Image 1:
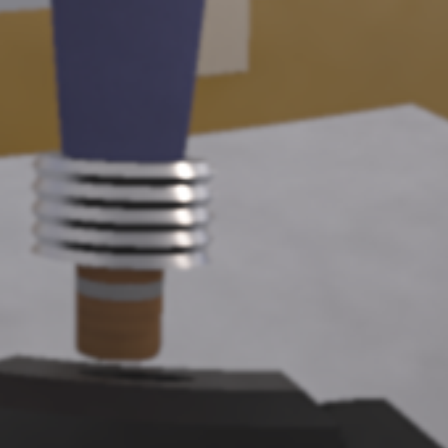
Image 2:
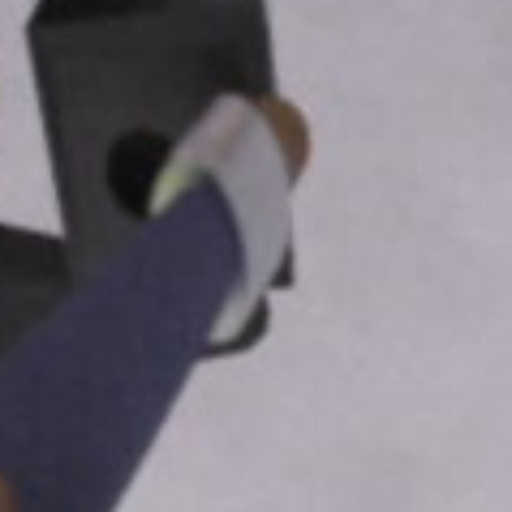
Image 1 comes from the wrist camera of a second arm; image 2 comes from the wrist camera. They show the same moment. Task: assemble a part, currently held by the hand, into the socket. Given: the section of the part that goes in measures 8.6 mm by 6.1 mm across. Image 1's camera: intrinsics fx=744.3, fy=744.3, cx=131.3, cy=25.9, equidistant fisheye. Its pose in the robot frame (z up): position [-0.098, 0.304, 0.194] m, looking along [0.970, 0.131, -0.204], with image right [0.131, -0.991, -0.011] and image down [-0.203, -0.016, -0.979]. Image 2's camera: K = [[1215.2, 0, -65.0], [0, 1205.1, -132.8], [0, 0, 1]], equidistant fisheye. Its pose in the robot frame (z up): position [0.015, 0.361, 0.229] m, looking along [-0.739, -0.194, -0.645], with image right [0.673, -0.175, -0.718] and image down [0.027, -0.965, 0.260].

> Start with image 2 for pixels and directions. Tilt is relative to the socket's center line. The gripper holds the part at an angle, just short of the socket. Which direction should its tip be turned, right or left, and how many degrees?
Left, 18 degrees
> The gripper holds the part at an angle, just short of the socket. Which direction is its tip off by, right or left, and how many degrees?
Right, 18 degrees
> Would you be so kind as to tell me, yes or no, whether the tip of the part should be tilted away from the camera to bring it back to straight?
Yes
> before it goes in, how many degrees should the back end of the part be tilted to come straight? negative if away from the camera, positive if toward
+3°
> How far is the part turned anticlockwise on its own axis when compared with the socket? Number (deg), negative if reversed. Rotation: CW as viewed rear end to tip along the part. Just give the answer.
0
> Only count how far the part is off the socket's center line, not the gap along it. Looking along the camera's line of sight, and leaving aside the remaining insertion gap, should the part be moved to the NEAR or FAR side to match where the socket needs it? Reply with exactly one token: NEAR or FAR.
FAR
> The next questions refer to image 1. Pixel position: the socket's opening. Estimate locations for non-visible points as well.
(136, 375)
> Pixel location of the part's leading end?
(117, 351)
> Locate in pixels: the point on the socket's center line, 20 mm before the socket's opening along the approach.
(150, 141)
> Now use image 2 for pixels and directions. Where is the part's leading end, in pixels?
(278, 137)
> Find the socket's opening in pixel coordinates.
(145, 176)
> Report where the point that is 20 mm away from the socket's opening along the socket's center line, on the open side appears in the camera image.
(123, 297)
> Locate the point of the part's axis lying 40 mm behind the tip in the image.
(76, 422)
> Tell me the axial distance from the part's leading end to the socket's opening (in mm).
1.1 mm
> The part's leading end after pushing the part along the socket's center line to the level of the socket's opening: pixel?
(278, 132)
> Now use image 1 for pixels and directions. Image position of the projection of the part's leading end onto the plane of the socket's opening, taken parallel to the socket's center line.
(116, 361)
